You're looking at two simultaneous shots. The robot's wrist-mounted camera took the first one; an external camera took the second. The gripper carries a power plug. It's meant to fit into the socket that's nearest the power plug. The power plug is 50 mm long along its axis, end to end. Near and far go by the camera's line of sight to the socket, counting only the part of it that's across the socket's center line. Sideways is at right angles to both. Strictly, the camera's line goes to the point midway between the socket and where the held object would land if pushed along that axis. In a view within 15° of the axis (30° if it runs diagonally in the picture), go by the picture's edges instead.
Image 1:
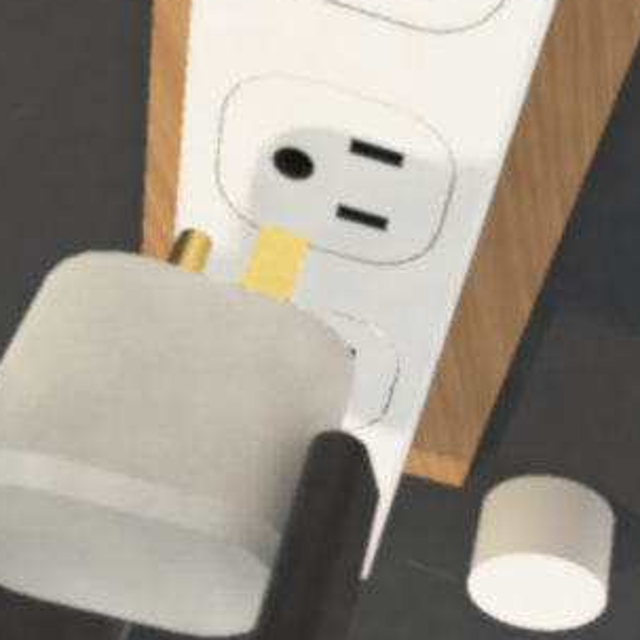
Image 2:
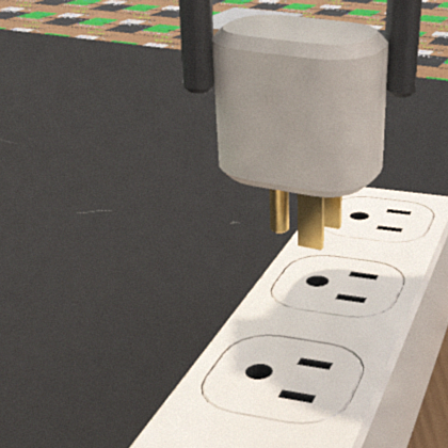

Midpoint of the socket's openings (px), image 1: (334, 175)
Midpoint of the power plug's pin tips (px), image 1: (240, 252)
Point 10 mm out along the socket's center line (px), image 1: (316, 221)
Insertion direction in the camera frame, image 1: [0.09, -0.73, 0.67]
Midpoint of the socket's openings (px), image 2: (338, 284)
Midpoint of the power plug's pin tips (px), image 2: (301, 233)
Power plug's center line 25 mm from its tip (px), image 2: (300, 138)
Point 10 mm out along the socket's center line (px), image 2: (338, 250)
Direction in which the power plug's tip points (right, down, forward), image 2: [-0.03, 0.86, 0.51]
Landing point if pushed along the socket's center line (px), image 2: (302, 287)
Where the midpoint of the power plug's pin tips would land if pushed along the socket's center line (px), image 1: (271, 180)
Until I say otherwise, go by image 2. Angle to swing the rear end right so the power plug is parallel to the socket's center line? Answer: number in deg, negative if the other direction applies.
-1.2
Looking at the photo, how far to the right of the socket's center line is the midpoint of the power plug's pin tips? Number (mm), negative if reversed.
-9.5
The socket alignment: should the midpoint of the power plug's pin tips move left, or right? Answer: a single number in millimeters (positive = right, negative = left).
+9.5
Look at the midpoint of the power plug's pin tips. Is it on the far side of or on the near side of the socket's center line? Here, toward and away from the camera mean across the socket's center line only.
Near side
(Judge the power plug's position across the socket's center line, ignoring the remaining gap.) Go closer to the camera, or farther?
Farther.
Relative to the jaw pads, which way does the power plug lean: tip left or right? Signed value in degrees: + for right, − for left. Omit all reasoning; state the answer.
+1.2
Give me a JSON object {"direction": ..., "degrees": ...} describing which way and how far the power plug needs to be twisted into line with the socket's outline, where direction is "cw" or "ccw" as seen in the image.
{"direction": "ccw", "degrees": 3.7}
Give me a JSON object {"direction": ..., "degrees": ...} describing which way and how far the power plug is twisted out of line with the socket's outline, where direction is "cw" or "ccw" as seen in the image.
{"direction": "cw", "degrees": 3.7}
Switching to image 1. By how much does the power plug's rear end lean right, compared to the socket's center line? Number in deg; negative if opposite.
+1.1
